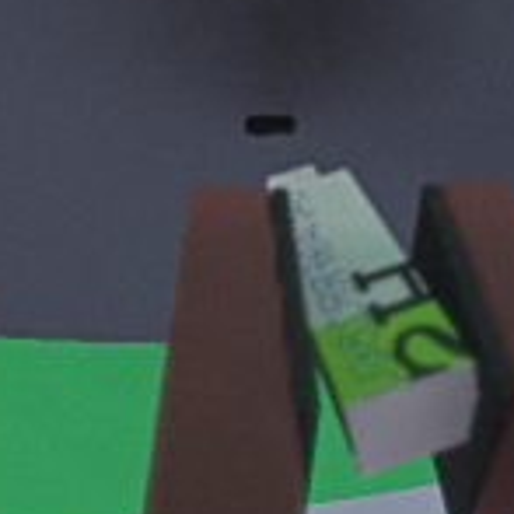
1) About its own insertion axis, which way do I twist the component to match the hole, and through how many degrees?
Clockwise, through 14.3 degrees.
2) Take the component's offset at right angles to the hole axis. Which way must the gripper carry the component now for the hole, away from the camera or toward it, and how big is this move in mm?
Toward the camera, 2.6 mm.
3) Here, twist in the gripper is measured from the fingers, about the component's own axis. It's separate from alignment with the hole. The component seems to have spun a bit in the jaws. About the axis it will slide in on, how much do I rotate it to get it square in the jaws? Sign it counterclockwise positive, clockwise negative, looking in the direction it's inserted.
-14.8°
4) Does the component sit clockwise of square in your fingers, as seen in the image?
No
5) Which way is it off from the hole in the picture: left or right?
Right
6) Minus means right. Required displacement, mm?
1.1 mm
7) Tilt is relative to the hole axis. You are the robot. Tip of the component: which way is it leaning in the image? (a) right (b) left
b
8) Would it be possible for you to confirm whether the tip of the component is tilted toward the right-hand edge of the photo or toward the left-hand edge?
It is tilted toward the left-hand edge.
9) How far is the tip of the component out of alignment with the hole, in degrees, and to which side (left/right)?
8.4 degrees, left
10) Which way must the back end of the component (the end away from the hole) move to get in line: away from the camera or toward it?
Away from the camera
